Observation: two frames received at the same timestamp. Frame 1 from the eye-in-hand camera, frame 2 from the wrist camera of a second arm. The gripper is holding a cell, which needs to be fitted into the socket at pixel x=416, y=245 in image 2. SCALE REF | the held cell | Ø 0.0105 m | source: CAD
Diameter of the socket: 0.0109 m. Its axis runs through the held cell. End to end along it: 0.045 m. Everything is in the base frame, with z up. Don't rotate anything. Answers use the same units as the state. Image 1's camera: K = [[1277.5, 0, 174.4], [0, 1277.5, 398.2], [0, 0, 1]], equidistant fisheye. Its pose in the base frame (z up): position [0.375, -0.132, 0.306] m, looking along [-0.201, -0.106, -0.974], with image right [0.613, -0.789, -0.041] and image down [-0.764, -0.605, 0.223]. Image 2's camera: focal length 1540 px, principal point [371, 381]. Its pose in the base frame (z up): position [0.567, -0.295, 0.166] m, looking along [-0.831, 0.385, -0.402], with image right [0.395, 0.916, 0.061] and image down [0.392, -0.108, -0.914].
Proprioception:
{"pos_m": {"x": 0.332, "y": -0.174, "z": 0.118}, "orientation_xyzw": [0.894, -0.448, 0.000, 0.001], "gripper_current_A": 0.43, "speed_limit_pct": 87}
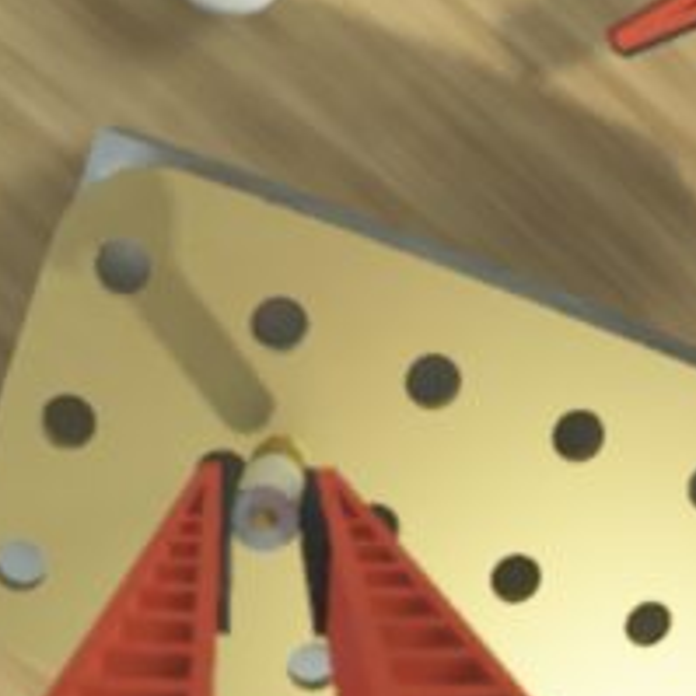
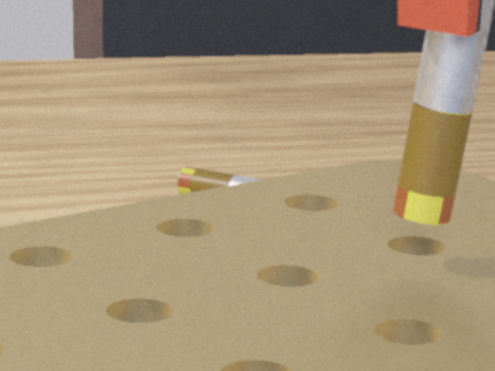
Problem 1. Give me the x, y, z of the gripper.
{"x": 0.332, "y": -0.174, "z": 0.118}
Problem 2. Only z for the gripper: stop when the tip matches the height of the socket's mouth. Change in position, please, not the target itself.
{"x": 0.000, "y": 0.000, "z": -0.009}
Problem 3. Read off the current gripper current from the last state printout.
0.43 A
